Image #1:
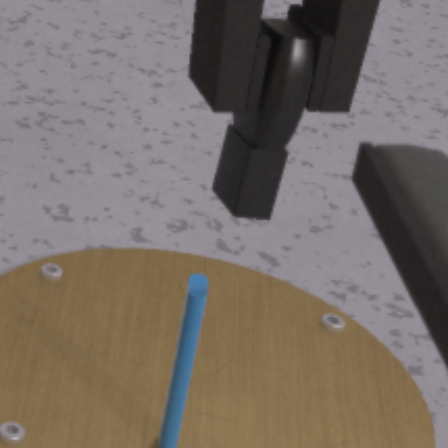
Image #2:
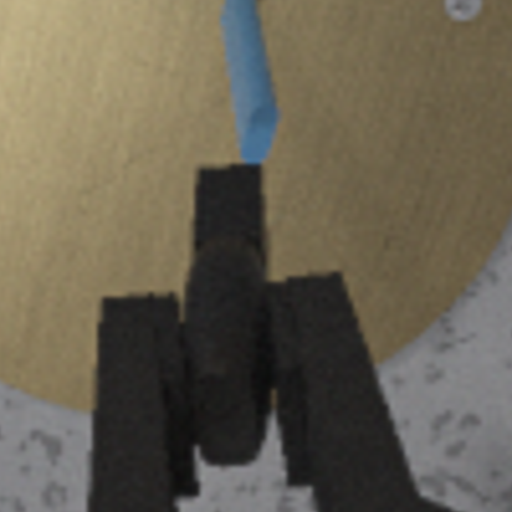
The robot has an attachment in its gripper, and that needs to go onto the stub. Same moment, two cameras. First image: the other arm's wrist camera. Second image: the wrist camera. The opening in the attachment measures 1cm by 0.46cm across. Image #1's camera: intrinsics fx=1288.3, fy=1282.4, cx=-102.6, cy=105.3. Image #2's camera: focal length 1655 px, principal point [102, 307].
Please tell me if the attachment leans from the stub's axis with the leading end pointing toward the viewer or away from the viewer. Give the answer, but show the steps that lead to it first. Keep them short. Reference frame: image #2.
If it were straight, the attachment would be seen about 31° from end-on
It's seen about 37° from end-on
Its tail end leans 37 - 31 = 6° away from the viewer, so its leading end points toward the viewer
Answer: Toward
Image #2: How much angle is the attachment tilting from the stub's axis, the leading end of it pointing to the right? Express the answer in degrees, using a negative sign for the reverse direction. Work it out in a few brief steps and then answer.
Leading end at [233, 207]
30 mm back along its center line: [227, 372]
If it were straight, that would be at [252, 348]
The difference has a component of 28.7 px to the left
At about 9.14 px/mm, that's 28.7 / 9.14 = 3.1 mm
Its tail end leans asin(3.1 / 30) = 6° that way, so its leading end points to the right
Answer: 6
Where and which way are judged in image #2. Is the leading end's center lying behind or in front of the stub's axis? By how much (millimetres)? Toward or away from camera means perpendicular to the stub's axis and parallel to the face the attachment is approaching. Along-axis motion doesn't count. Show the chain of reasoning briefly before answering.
Image #2: leading end at [233, 207], stub at [259, 134]
Image #1: leading end at [240, 205], stub at [198, 285]
Let g be the gap along the axis, d the offset away from image #2's camera, and s the offset to the right in image #2
s ≈ -4.7 mm
In image #2 it looks 8.3 mm out along the axis: 0.48 g + 0.88 d + 0.02 s = 8.3
In image #1 it looks 17.7 mm out along the axis: 0.85 g + 0.48 d - 0.23 s = 17.7
Solving: g = 20.5 mm, d = -1.6 mm
Answer: In front, 1.6 mm
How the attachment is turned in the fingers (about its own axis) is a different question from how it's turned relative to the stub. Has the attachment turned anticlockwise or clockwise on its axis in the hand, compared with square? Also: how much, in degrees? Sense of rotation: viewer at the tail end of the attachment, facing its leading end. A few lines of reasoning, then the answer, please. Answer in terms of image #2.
Across its leading end, its midline runs from [201, 209] to [265, 206]
Square in the fingers, that would run from [201, 209] to [266, 206]
So it's rolled about 0°
Answer: 0 degrees
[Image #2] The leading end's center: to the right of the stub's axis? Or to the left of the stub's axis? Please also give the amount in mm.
Left, 4.7 mm
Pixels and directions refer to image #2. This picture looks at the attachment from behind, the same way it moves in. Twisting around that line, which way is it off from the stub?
Counterclockwise.
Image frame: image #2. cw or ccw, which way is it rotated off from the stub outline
ccw
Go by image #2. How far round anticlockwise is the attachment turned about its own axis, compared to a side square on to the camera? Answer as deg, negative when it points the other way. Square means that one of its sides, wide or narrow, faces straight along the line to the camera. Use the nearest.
6
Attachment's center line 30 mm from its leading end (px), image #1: [276, 66]
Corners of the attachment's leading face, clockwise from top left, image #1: [210, 189], [247, 193], [271, 221], [232, 217]
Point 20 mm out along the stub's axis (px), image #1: [214, 203]
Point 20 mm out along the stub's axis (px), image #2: [272, 211]
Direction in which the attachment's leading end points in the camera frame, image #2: [0.08, -0.65, 0.75]
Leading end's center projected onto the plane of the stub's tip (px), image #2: [223, 129]
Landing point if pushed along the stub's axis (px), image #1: [222, 289]
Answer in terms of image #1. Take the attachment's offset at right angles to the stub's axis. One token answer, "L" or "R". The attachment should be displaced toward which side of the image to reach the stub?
L
